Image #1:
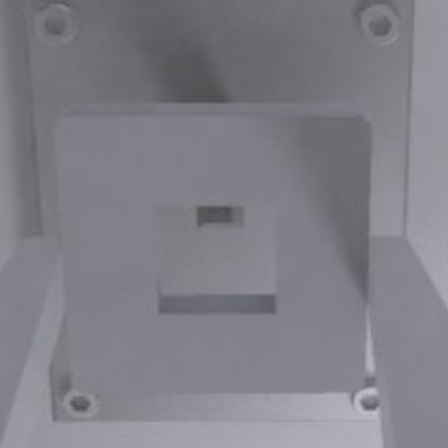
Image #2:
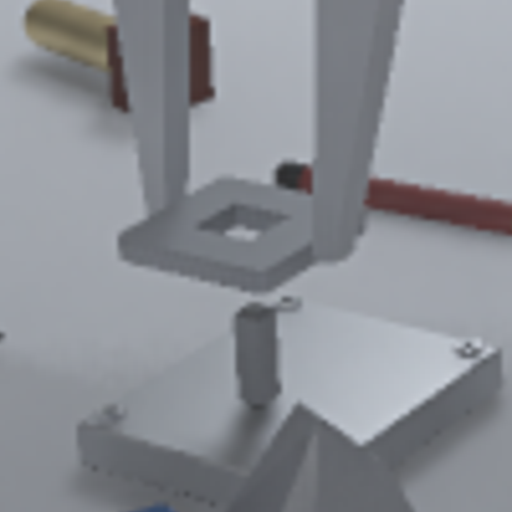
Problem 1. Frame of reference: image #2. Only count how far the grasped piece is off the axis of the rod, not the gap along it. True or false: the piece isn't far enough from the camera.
True
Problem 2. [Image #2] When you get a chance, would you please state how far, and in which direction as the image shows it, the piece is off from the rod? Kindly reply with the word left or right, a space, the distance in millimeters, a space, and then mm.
left 1.4 mm
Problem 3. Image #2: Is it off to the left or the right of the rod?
left
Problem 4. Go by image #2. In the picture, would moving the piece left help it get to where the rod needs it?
No
